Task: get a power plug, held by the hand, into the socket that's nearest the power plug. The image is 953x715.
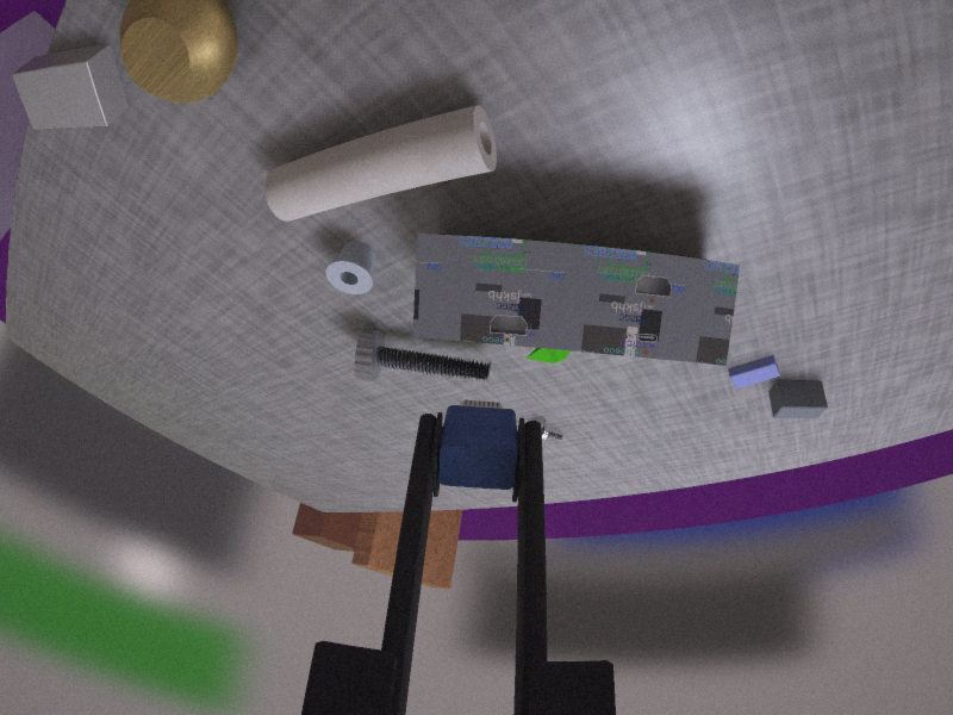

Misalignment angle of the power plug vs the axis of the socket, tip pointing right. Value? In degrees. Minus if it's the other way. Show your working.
Tip at (481,411)
30 mm back along its center line: (478,460)
If it were straight, that would be at (467,451)
The difference has a component of 10.7 px right
At about 3.98 px/mm, that's 10.7 / 3.98 = 2.7 mm
Its rear end leans asin(2.7 / 30) = 5° that way, so its tip points left
Answer: -5

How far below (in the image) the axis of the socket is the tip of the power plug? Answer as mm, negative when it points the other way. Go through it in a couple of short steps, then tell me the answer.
Tip at (481,411), socket at (508,324)
Gap along the axis ≈ 77.4 mm
Pushed straight in, it lands at (500,355)
Its miss has a component of 31.2 px toward the bottom of the picture
Scale that way ≈ 2.14 px/mm
Offset = 31.2 / 2.14 = 14.6 mm
Answer: 14.6

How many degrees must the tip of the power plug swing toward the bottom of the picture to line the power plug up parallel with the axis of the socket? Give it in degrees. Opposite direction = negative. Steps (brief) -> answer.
Tip at (481,411)
30 mm back along its center line: (478,460)
If it were straight, that would be at (467,451)
The difference has a component of 7.8 px toward the bottom of the picture
At about 3.62 px/mm, that's 7.8 / 3.62 = 2.2 mm
Its rear end leans asin(2.2 / 30) = 4° that way, so its tip points toward the top of the picture
Answer: 4

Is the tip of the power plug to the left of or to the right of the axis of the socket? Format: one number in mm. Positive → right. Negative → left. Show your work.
Tip at (481,411), socket at (508,324)
Gap along the axis ≈ 77.4 mm
Pushed straight in, it lands at (500,355)
Its miss has a component of 7.4 px left
Scale that way ≈ 2.17 px/mm
Offset = 7.4 / 2.17 = 3.4 mm
Answer: -3.4
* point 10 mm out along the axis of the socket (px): (507,328)
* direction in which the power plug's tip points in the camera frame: [0.04, -0.30, 0.95]
